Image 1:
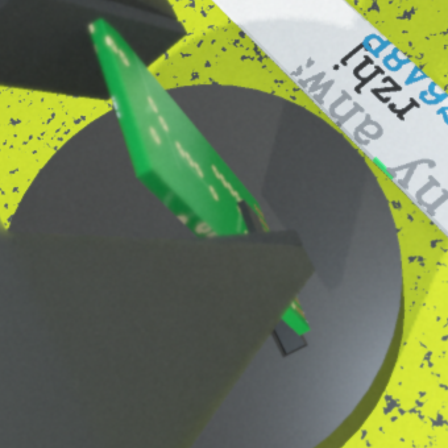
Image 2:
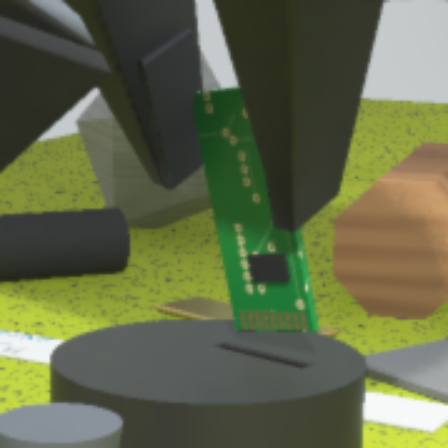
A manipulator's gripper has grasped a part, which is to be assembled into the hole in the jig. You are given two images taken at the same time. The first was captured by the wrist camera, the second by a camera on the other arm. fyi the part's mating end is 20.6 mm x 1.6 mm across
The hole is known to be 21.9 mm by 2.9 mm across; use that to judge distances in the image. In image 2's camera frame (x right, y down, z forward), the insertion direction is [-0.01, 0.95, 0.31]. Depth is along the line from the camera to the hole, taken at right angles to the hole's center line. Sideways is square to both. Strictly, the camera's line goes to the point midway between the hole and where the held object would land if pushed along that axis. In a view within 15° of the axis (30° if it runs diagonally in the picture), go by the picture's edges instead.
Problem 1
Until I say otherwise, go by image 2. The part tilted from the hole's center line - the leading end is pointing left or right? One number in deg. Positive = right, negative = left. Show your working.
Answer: Leading end at [276, 330]
30 mm back along its center line: [247, 173]
If it were straight, that would be at [282, 171]
The difference has a component of 35.3 px left
At about 5.44 px/mm, that's 35.3 / 5.44 = 6.5 mm
Its top leans asin(6.5 / 30) = 13° that way, so its leading end points right
So: 13

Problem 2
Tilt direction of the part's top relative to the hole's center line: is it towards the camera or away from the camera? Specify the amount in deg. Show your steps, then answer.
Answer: If it were straight, the part would be seen about 76° from end-on
It's seen about 77° from end-on
Its top leans 77 - 76 = 1° away from the camera, so its leading end points towards the camera
So: Away, 1 deg

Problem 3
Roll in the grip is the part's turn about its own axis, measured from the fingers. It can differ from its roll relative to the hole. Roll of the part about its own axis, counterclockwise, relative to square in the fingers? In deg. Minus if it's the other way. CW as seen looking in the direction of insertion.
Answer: -3

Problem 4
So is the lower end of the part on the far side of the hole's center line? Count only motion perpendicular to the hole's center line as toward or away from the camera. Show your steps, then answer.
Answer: Image 2: leading end at [276, 330], hole at [260, 354]
Image 1: leading end at [278, 266], hole at [259, 278]
Let g be the gap along the axis, d the offset away from image 2's camera, and s the offset to the right in image 2
s ≈ 2.9 mm
In image 2 it looks 4.6 mm out along the axis: 0.96 g + 0.26 d = 4.6
In image 1 it looks 3.0 mm across the axis (right is positive): 0.84 d + 0.54 s = 3.0
Solving: g = 4.3 mm, d = 1.7 mm
So: Yes

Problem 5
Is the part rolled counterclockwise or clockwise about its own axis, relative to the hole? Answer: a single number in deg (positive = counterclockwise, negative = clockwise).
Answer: -4
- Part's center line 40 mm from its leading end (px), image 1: [143, 118]
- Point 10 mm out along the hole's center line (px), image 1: [246, 258]
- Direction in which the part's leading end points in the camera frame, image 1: [0.41, 0.43, 0.80]
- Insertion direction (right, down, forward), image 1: [0.24, 0.34, 0.91]
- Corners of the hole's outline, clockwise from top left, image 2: [212, 345], [222, 342], [311, 364], [301, 367]
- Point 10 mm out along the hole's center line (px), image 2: [262, 302]
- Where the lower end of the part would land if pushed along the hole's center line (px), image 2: [276, 352]
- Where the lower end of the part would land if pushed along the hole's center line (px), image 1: [282, 274]
